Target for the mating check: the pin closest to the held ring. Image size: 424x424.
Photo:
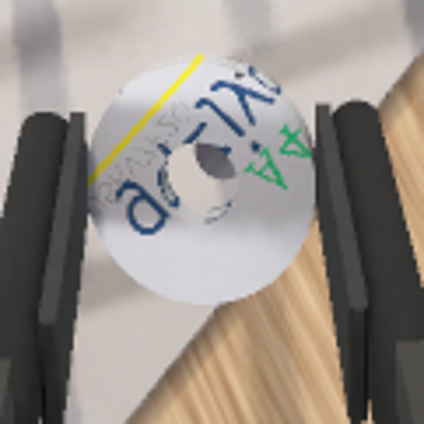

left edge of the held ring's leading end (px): (93, 160)
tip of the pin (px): (223, 149)
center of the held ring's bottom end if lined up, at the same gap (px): (223, 155)
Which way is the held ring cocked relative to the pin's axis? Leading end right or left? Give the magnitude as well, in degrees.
right, 8°
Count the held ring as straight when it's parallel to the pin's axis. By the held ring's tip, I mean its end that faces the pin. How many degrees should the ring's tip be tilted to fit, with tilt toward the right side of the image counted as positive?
-8°
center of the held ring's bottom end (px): (204, 170)
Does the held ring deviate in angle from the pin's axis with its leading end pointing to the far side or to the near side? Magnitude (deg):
near side, 4°
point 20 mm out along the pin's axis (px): (222, 192)
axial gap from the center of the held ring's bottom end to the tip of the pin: 0.0028 m
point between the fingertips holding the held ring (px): (201, 155)
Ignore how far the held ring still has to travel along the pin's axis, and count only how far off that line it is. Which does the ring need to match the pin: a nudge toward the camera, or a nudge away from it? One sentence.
It needs a nudge toward the camera.
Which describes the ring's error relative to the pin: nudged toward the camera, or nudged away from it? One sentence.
It's nudged away from the camera.
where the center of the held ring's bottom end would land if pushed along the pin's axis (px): (205, 164)
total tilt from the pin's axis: 9°
